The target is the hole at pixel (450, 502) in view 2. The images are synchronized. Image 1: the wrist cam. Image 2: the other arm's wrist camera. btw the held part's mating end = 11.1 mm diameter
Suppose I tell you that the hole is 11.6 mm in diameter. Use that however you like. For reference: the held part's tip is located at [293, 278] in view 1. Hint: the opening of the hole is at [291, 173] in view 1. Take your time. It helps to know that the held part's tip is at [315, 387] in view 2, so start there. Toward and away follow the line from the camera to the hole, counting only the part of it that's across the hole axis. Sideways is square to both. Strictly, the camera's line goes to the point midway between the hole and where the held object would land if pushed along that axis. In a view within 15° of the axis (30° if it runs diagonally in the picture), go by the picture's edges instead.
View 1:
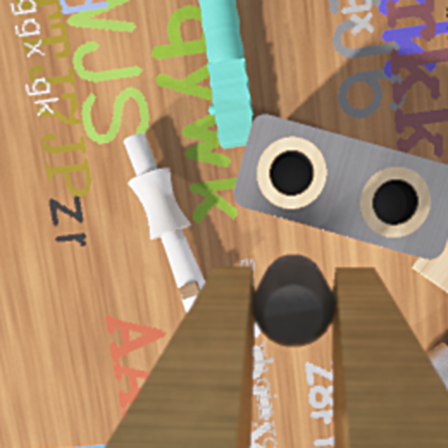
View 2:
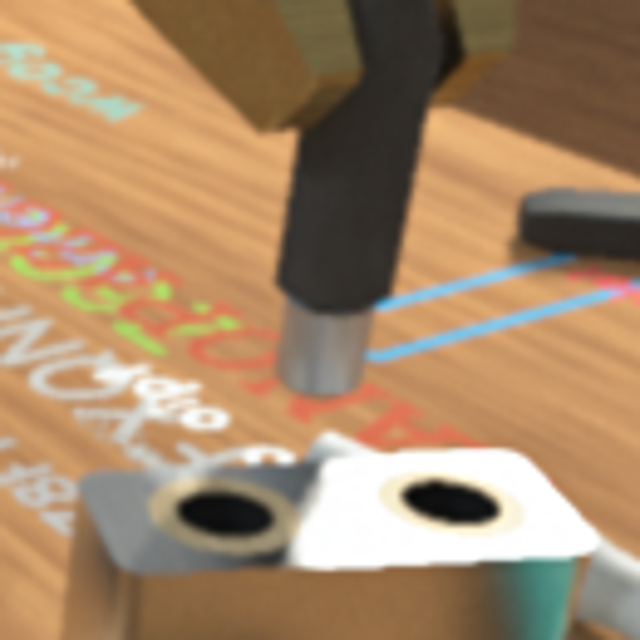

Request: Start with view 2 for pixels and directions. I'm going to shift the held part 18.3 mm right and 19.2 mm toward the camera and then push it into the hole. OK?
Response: Yes. It's already straight, so go ahead.

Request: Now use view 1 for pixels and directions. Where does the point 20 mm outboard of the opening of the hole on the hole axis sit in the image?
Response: [291, 164]

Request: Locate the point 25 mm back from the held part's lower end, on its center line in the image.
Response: [293, 291]

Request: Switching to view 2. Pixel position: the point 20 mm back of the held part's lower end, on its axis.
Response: [341, 240]

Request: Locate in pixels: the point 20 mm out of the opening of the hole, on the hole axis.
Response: [487, 349]

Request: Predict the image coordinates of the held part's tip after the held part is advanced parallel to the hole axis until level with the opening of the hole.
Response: [311, 408]

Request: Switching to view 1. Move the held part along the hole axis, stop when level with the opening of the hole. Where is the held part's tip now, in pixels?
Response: [293, 277]
